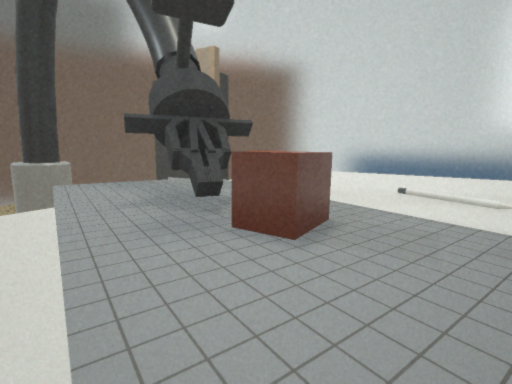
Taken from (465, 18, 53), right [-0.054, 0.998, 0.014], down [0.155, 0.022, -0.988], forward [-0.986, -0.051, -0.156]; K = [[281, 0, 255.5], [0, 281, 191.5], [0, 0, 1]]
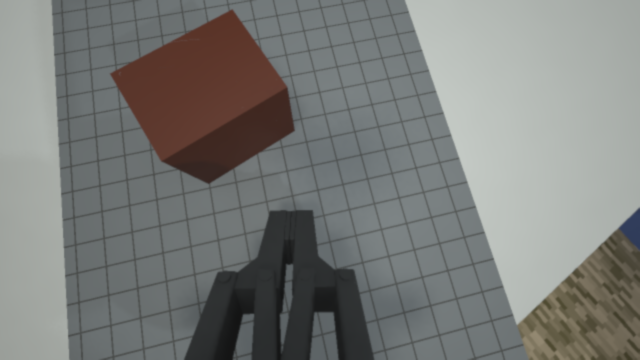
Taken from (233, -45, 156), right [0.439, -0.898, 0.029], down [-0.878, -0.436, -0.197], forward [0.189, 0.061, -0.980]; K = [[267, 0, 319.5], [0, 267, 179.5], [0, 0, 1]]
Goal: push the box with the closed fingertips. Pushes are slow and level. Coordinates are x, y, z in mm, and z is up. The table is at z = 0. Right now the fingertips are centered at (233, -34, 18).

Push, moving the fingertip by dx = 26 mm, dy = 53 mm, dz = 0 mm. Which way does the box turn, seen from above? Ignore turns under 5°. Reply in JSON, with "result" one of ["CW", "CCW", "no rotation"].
{"result": "CW"}

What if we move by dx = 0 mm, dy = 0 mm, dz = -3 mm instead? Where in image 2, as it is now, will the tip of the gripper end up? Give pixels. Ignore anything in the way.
(292, 223)
